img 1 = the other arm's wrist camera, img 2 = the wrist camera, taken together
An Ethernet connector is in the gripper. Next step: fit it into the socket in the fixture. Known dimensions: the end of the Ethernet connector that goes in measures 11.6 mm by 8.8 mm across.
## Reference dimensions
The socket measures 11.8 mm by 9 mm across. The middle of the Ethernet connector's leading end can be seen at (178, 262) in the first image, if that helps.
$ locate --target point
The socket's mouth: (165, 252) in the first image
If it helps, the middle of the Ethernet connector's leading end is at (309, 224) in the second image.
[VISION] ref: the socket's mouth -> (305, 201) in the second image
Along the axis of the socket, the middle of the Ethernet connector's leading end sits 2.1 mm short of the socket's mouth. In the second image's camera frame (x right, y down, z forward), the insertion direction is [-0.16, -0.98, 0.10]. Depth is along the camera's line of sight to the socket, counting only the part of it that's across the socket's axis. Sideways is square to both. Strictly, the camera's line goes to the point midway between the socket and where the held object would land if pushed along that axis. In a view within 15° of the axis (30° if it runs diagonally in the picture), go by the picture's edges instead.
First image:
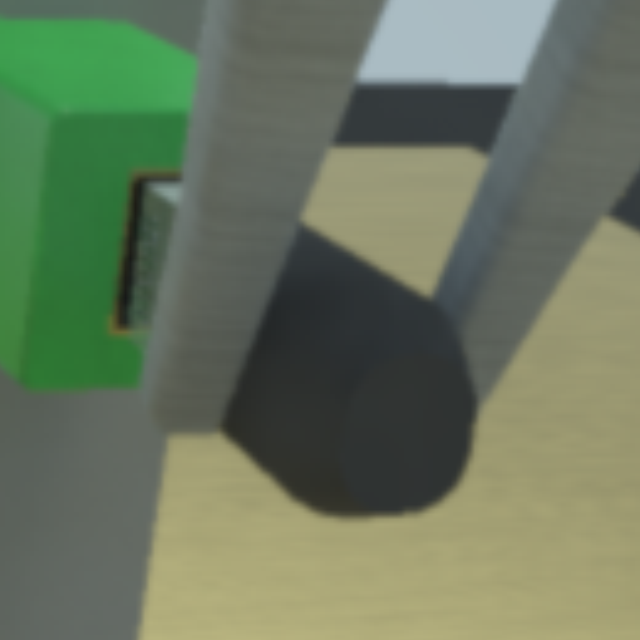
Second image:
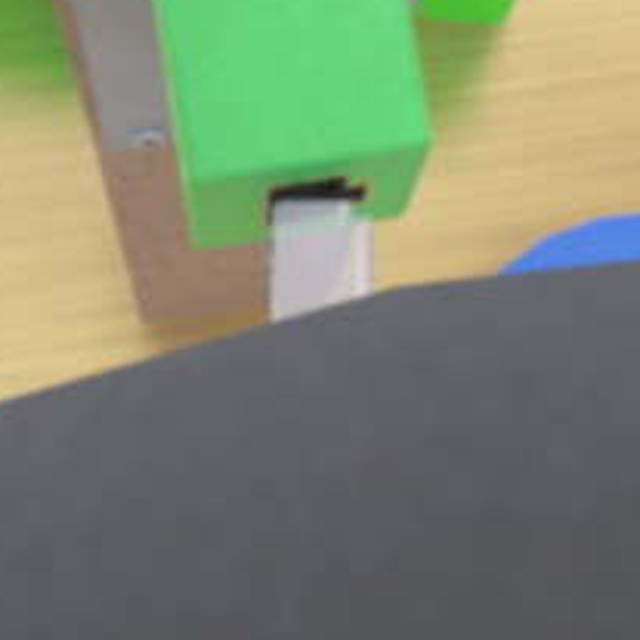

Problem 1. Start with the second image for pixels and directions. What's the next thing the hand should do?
Swing the Ethernet connector's tail end 8° right and 5° to the far side, pivoting on its tip. Then slide it straight in.
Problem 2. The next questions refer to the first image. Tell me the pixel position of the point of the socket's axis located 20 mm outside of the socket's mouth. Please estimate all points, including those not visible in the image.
(299, 345)
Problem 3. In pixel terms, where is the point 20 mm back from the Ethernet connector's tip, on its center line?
(276, 336)
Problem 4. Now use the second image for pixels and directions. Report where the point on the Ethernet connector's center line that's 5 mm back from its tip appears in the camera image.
(310, 277)
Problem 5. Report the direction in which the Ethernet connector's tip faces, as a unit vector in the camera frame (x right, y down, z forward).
[-0.01, -0.99, 0.17]
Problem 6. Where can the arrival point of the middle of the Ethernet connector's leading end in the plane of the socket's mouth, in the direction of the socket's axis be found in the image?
(305, 202)
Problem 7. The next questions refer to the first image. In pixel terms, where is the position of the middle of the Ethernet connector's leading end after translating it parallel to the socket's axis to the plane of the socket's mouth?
(165, 253)
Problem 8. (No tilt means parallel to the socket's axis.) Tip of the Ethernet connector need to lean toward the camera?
Yes
